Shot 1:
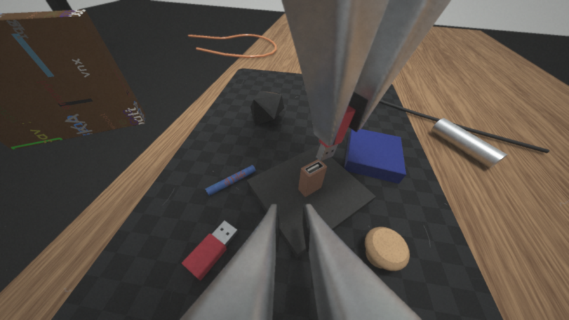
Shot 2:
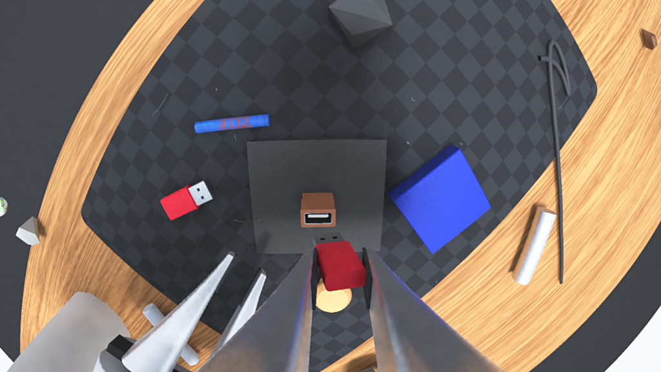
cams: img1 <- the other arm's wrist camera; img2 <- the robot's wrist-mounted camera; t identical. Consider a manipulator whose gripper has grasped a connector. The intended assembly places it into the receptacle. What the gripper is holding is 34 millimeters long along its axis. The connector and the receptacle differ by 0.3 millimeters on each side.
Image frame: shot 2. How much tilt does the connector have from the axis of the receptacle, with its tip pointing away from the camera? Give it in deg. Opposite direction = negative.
0
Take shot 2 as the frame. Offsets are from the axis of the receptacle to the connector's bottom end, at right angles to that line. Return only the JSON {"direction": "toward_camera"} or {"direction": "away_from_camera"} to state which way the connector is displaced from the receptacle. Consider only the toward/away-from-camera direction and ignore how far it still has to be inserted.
{"direction": "away_from_camera"}
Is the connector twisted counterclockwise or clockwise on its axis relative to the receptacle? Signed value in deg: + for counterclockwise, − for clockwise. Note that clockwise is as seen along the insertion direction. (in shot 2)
1
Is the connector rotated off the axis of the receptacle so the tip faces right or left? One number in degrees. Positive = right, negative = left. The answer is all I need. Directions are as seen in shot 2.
-9
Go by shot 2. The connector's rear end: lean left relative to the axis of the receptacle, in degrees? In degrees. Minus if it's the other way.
-9
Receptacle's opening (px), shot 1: (314, 167)
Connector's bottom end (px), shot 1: (324, 156)
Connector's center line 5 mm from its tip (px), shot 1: (326, 150)
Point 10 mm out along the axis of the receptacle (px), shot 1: (316, 157)
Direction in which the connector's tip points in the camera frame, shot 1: [-0.16, 0.74, 0.65]
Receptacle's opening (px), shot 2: (318, 218)
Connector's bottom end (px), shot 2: (326, 237)
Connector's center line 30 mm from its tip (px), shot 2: (343, 274)
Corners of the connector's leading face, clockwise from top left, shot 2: (312, 234), (339, 231), (339, 239), (313, 243)
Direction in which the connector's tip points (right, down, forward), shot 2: [-0.22, -0.28, 0.94]
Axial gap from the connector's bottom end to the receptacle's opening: 12.4 mm
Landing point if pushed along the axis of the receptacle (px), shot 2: (325, 225)
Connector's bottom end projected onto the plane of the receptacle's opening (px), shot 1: (321, 169)
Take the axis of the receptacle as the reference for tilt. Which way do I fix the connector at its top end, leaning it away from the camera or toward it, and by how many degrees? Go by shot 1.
Toward the camera, 8°
